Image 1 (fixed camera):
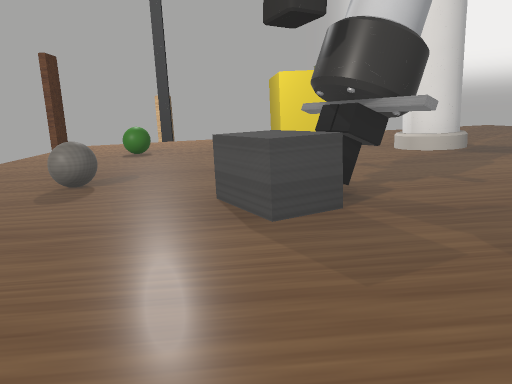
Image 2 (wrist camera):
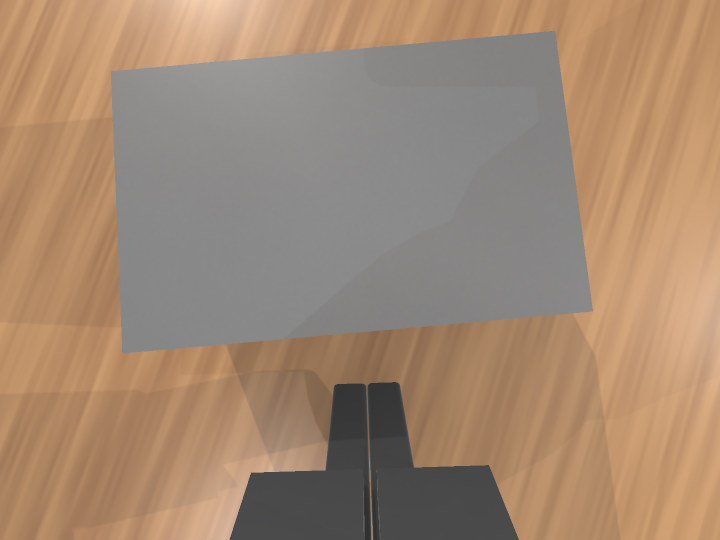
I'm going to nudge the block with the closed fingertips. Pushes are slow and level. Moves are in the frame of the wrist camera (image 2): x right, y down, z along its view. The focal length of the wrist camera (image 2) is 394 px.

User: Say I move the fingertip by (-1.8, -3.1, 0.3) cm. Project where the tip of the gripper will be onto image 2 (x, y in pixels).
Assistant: (296, 285)

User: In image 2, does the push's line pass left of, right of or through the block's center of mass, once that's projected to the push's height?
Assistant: Left of it

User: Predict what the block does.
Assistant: It slides, and turns clockwise by about 20° (seen from above).
